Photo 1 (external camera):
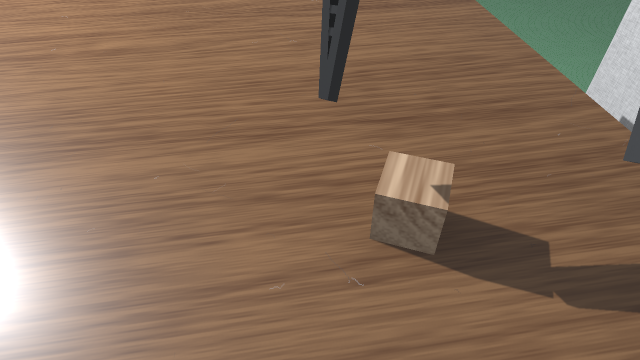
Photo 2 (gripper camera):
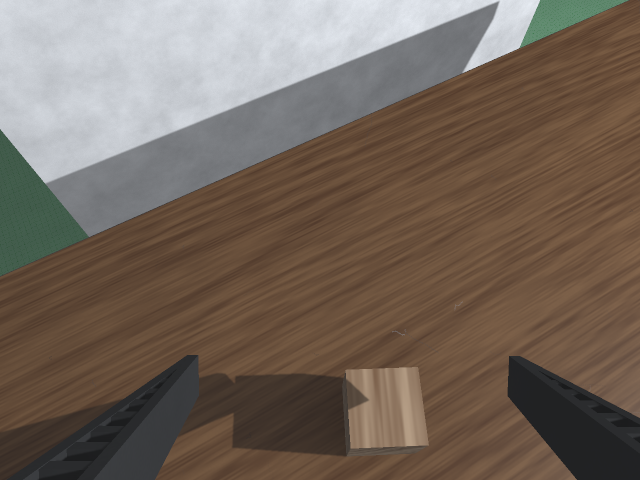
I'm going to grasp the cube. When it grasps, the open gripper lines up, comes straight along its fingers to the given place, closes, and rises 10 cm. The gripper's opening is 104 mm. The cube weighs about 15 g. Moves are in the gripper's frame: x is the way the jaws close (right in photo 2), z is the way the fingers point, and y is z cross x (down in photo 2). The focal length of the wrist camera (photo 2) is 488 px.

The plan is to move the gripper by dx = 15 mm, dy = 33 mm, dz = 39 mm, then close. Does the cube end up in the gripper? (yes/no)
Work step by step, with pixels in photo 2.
Open fingertips: (259, 415) and (505, 416)
Their height above the table: 12 mm
Way in: clear.
The fingers overlap it by 23 mm from their tips.
Width at the pads: 29 mm
Once gripped, the pads press on it head-on.
Weight: about 15 g
Center of mass: (381, 412)
The pads can hold that.
Answer: yes

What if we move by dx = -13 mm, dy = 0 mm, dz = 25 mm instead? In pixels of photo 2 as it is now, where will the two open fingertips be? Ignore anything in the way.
(180, 350) and (449, 351)

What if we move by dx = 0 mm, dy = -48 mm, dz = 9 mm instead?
(203, 228) and (505, 230)

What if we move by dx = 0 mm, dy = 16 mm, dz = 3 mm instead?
(201, 417) and (502, 418)

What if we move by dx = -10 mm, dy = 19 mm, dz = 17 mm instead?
(184, 407) and (462, 408)
